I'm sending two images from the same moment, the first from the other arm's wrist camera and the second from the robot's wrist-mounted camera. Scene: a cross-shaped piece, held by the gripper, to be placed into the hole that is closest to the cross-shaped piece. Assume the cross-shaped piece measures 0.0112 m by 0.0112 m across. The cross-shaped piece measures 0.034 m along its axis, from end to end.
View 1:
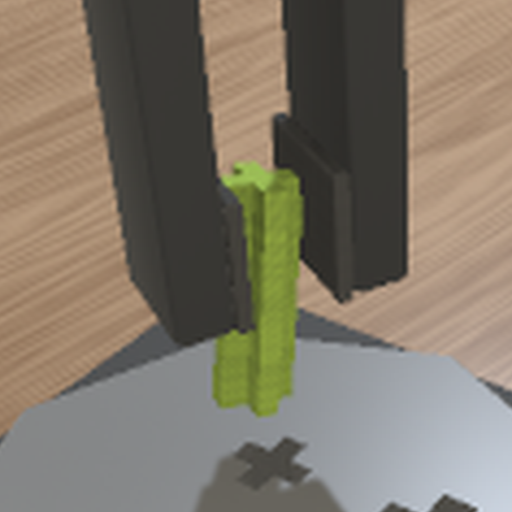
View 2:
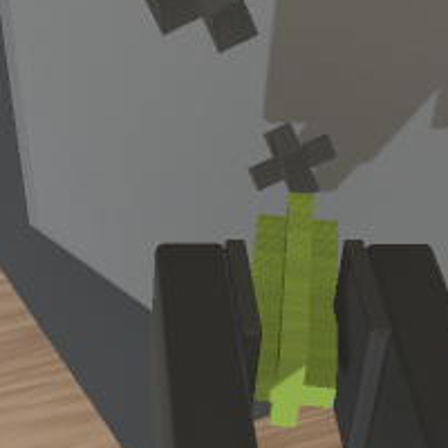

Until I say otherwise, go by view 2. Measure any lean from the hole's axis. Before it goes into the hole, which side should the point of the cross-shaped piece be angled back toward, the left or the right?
It should be angled back toward the left.

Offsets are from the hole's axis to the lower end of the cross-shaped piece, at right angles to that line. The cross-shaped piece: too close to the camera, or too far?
Too far

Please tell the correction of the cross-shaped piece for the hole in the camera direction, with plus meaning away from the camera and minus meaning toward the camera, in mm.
-4.8 mm

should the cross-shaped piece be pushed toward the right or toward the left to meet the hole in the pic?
toward the right

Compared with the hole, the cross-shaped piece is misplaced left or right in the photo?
Left

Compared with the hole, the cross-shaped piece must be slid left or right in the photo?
Right

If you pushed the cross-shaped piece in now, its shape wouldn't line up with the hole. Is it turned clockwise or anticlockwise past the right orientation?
It's turned clockwise past it.

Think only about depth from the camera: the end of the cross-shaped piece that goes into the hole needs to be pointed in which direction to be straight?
Away from the camera

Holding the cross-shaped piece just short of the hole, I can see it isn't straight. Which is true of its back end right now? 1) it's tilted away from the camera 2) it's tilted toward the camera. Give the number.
1
